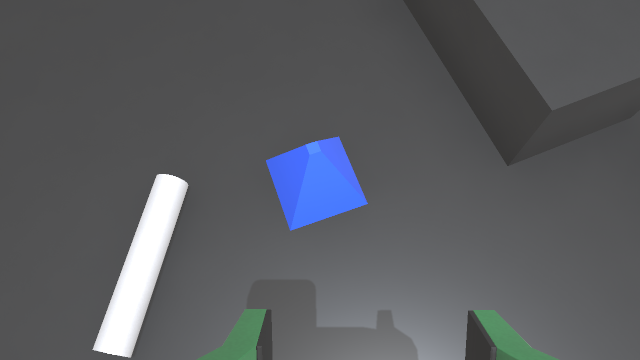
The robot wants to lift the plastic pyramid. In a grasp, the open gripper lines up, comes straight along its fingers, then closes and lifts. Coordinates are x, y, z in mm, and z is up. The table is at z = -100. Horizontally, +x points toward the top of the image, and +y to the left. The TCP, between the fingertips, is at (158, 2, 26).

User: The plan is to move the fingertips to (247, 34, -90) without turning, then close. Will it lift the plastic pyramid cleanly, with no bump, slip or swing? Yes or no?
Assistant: No

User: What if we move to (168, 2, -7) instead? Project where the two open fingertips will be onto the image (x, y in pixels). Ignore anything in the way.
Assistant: (285, 319) and (434, 320)

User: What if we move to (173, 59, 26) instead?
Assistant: (66, 285) and (246, 286)

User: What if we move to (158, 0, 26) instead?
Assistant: (278, 345) and (471, 346)

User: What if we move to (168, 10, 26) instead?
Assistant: (243, 303) and (429, 304)

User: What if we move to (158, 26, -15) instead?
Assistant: (214, 355) and (360, 356)
